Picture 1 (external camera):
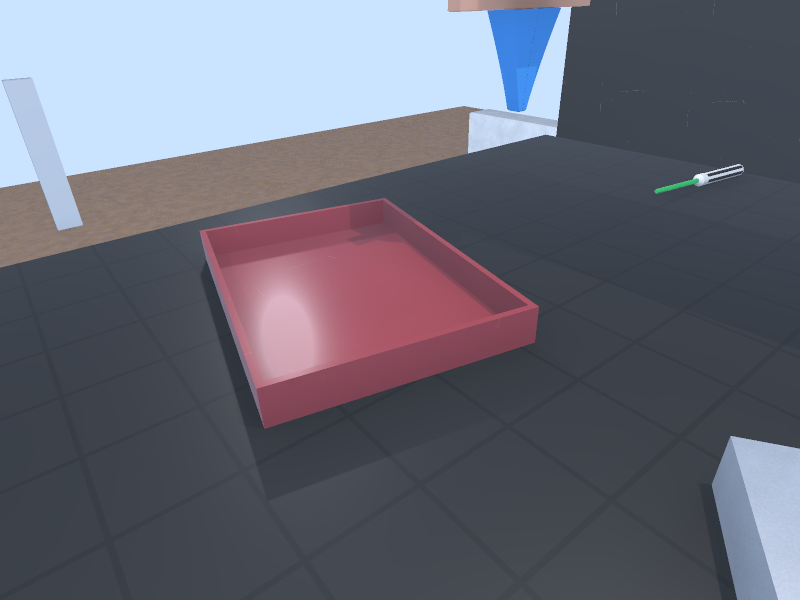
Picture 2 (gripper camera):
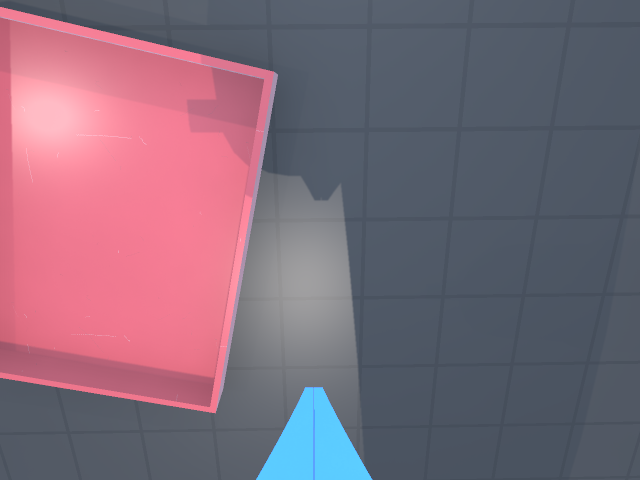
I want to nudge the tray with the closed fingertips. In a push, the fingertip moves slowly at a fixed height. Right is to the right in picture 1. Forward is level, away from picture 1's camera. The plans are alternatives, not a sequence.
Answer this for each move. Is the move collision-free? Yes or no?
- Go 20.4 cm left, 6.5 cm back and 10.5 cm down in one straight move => No
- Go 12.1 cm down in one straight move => No
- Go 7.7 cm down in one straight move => Yes
